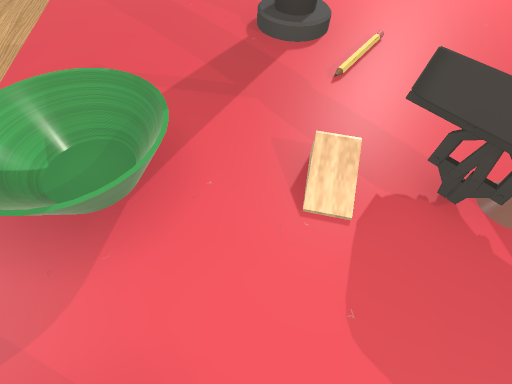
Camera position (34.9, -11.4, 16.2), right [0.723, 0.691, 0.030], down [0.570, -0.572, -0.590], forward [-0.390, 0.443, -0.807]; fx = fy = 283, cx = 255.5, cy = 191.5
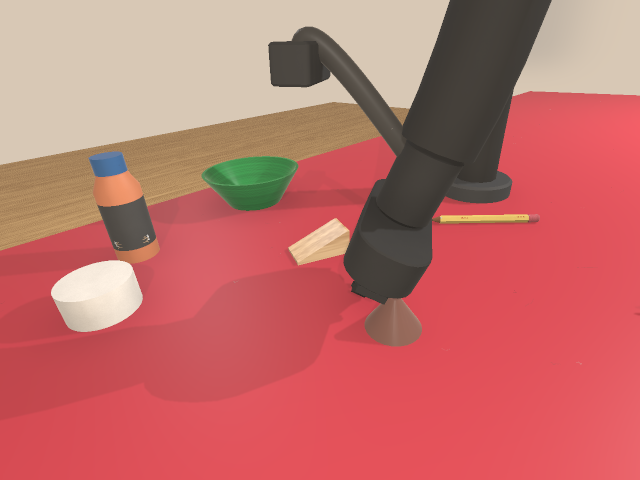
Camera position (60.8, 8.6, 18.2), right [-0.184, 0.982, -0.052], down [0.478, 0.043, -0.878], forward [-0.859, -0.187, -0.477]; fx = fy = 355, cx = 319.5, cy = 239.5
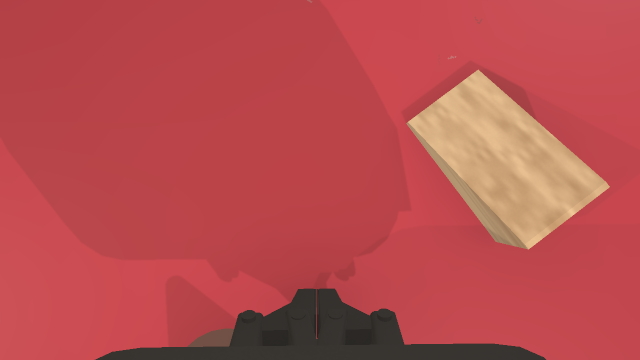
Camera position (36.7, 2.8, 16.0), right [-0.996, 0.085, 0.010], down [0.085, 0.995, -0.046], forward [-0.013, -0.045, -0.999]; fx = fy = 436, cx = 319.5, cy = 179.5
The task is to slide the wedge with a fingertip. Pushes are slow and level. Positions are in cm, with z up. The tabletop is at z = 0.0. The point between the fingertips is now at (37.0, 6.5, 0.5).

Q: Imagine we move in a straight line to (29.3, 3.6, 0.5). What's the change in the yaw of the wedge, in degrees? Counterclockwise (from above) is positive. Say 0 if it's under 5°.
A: 49
